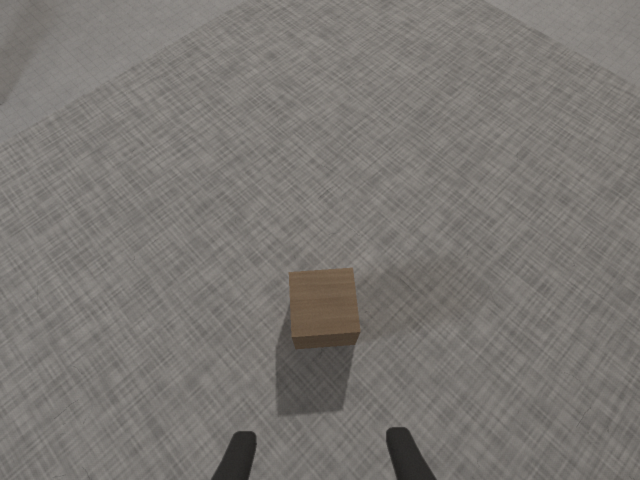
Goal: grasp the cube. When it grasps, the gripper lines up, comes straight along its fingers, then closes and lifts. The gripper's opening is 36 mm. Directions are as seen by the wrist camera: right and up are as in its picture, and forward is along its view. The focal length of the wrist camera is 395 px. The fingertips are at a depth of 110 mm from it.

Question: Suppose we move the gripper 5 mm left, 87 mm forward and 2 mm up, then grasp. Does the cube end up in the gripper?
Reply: No.

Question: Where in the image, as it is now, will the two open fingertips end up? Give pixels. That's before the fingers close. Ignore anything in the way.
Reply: (275, 348) and (347, 347)

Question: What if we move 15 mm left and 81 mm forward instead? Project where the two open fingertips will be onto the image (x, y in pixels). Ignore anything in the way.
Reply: (253, 355) and (327, 353)

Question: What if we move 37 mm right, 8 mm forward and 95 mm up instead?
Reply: (386, 109) and (506, 106)

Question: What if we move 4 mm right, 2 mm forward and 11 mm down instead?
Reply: (271, 475) and (398, 471)

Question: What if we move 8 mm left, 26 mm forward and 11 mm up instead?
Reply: (244, 369) and (349, 366)

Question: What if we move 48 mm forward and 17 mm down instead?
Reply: (275, 422) and (365, 420)

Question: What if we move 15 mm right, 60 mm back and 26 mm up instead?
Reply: (301, 471) and (582, 463)

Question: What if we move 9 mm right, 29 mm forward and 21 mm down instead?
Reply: (294, 460) and (396, 457)
